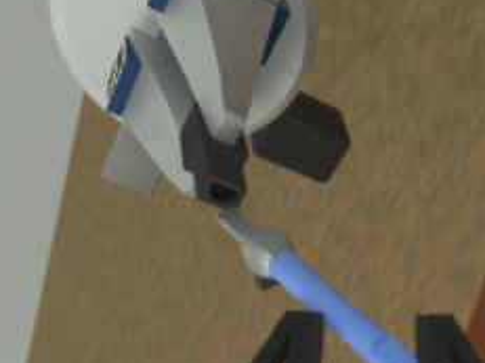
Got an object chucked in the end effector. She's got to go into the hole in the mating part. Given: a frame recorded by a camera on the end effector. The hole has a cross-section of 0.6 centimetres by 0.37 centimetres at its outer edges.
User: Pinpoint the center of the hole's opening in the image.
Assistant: [222, 194]

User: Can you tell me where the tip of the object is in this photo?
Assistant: [225, 215]

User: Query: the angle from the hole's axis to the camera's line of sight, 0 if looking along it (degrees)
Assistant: 31°

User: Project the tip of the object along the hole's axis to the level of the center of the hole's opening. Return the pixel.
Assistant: [224, 206]

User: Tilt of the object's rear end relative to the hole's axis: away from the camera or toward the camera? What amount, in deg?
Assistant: away, 4°

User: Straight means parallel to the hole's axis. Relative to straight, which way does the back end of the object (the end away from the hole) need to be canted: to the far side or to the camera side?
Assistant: Camera side

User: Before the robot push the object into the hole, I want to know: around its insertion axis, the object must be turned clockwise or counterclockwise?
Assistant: Clockwise

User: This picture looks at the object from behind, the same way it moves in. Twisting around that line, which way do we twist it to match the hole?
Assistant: Clockwise.

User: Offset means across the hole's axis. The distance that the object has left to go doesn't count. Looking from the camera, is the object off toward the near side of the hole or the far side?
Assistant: Far side

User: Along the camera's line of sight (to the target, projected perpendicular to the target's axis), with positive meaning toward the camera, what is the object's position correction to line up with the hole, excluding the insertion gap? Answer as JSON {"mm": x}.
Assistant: {"mm": 3.1}

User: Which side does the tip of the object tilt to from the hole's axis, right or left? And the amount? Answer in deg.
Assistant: left, 27°

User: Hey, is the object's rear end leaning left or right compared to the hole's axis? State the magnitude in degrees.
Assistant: right, 27°
